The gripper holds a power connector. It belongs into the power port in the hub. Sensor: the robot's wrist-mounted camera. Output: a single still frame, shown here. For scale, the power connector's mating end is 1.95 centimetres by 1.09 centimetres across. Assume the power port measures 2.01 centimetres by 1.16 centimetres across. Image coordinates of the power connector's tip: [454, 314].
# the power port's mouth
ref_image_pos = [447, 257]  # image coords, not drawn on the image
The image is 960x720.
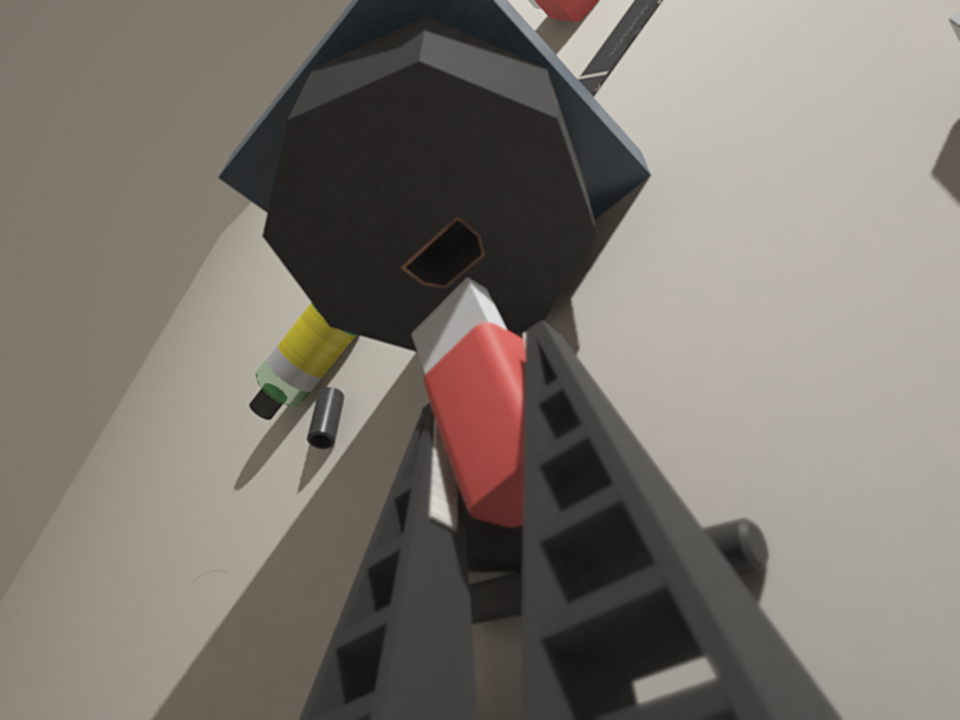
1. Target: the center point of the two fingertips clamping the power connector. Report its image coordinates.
[489, 373]
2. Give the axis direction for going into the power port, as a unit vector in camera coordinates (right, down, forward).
[-0.01, -0.68, 0.73]
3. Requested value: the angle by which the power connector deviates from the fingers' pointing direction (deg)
17
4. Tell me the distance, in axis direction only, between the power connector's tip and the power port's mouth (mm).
21.6
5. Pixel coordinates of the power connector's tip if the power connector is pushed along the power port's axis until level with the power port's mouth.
[456, 262]
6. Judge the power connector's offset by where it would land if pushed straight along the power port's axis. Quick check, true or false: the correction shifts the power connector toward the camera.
True
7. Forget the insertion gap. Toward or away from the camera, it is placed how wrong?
Too far away from the camera
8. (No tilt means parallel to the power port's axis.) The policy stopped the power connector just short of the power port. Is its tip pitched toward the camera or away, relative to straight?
Its tip is pitched toward the camera.
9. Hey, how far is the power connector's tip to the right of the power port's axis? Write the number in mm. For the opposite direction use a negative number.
2.5
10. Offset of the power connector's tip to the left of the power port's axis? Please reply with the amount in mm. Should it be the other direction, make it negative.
-2.5
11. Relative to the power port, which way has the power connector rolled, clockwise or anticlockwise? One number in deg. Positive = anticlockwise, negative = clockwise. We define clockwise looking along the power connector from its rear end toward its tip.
0
